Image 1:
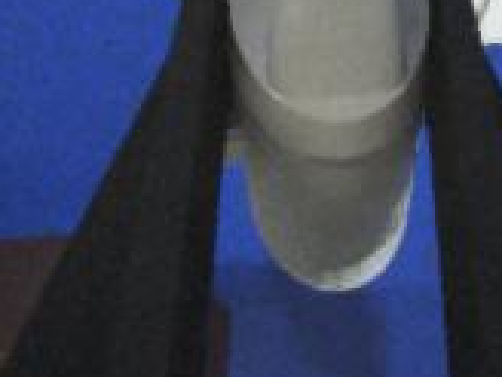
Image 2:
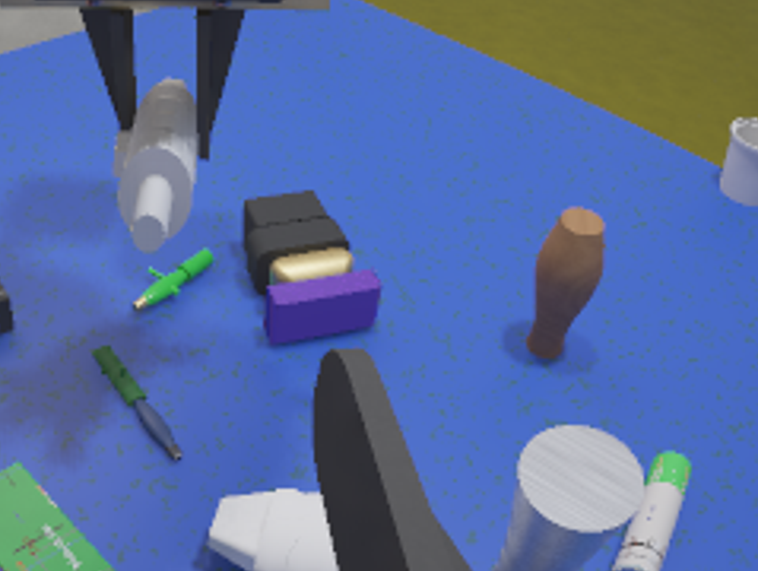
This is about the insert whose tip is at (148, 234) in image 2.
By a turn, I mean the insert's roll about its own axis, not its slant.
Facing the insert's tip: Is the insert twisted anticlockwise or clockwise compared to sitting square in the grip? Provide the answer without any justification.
clockwise

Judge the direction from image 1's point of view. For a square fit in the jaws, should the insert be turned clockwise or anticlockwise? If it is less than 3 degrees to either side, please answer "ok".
clockwise

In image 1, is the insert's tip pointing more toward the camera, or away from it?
away

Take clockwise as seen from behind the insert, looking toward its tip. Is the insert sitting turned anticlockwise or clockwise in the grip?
anticlockwise

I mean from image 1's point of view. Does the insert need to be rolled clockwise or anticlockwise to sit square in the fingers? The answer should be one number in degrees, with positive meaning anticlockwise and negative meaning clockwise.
-6
